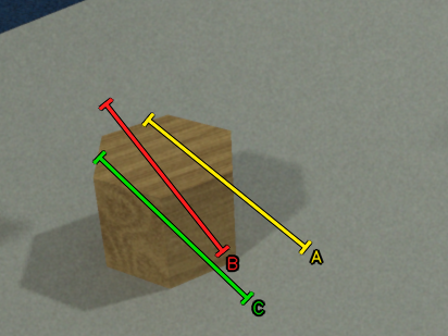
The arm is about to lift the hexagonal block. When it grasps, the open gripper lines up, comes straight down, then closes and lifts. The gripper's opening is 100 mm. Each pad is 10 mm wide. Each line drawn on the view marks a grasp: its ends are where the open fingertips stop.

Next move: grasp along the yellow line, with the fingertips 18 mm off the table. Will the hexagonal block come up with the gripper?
No
